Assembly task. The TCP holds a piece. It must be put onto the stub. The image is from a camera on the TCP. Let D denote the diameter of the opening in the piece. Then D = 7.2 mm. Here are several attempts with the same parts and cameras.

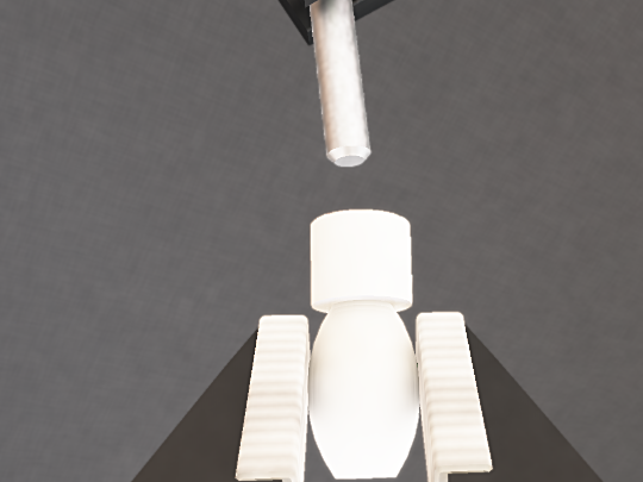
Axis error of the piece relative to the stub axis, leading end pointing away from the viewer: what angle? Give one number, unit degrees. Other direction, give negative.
0

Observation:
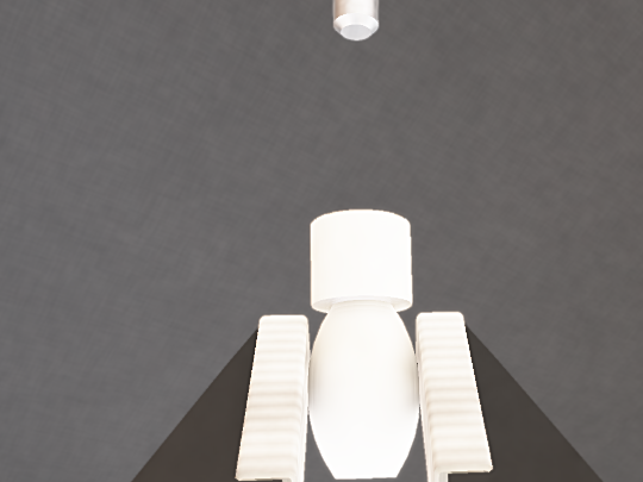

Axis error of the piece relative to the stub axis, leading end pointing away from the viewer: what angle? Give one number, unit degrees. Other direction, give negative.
0

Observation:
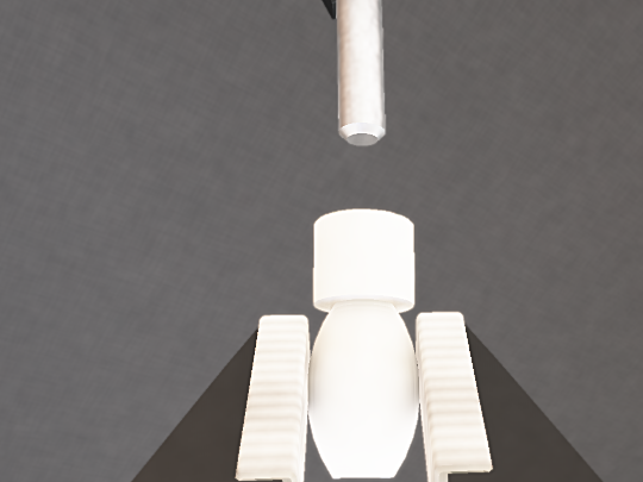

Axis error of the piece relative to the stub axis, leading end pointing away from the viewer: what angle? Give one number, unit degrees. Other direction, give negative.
0

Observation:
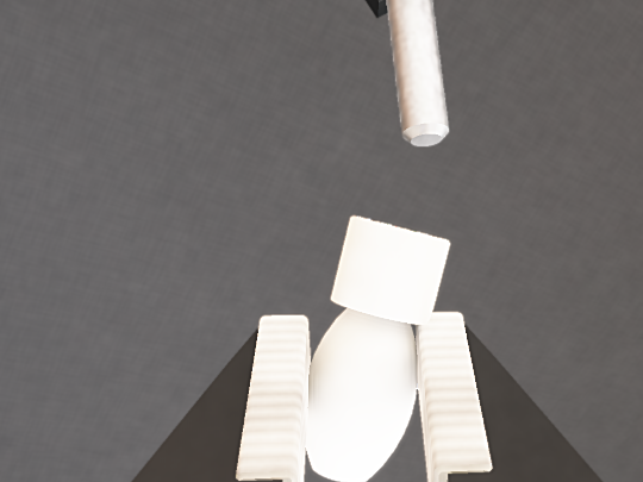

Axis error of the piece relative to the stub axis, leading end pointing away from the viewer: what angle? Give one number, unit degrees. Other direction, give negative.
-16

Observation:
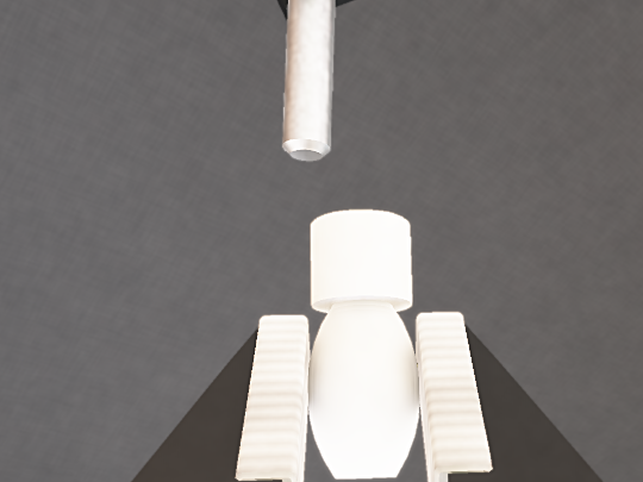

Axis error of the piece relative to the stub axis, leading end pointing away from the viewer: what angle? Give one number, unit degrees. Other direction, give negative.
+1

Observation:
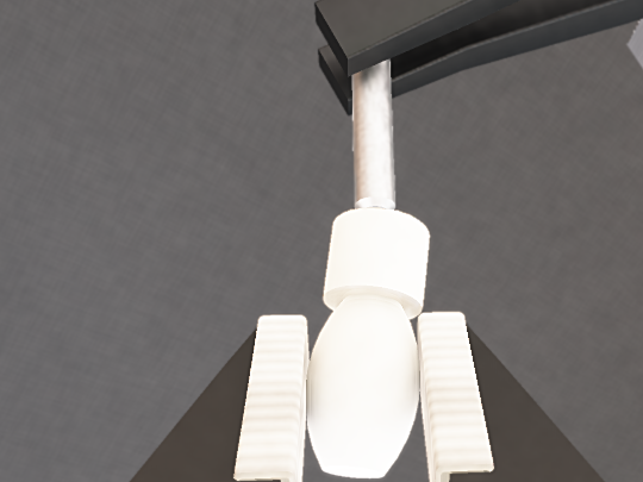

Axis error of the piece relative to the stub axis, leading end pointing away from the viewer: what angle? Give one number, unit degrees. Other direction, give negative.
+1

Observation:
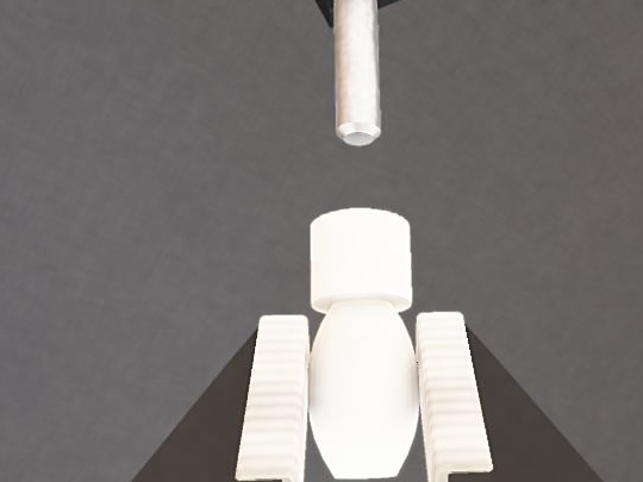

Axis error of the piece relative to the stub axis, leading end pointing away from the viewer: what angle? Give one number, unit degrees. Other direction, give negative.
0

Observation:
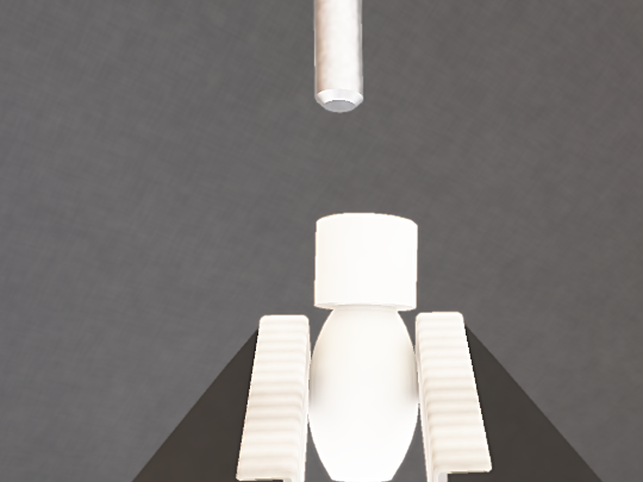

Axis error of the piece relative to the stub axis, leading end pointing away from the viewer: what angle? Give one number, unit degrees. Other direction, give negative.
-3
